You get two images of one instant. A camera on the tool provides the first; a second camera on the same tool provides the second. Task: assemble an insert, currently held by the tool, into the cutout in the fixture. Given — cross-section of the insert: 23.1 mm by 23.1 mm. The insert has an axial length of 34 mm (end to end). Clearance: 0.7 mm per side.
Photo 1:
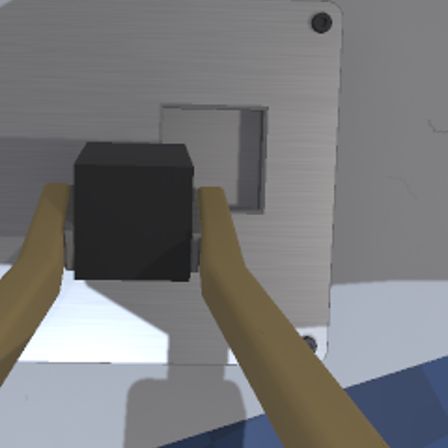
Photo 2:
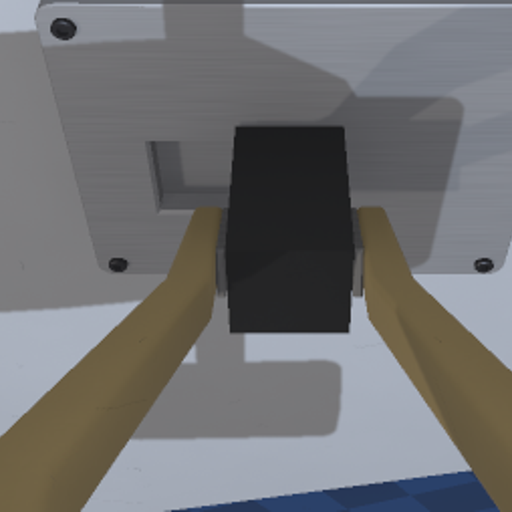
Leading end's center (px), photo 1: (135, 191)
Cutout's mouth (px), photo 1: (212, 159)
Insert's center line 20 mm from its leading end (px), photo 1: (134, 208)
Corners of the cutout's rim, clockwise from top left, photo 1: (163, 107), (264, 109), (260, 210), (160, 208)
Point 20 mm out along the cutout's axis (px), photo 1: (220, 161)
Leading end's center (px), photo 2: (289, 166)
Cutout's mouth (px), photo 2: (208, 179)
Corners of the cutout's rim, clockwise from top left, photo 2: (149, 143), (260, 143), (263, 212), (160, 212)
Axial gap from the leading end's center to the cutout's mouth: 3 mm
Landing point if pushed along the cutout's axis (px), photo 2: (289, 156)
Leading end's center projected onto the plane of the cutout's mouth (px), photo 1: (135, 190)
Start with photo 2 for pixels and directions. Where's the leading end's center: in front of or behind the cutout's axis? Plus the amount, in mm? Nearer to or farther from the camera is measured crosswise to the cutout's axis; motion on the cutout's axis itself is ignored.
9 mm in front
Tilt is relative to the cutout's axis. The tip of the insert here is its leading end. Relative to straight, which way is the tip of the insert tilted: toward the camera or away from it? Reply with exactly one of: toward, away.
away
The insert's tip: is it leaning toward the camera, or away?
away
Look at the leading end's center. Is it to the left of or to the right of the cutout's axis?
Right
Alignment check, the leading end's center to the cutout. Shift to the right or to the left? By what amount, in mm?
18 mm left
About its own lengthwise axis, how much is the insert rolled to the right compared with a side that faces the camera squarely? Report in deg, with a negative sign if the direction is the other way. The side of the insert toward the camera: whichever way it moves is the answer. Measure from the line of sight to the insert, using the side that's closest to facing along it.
0
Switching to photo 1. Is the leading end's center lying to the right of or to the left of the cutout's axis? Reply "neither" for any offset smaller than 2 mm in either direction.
Left
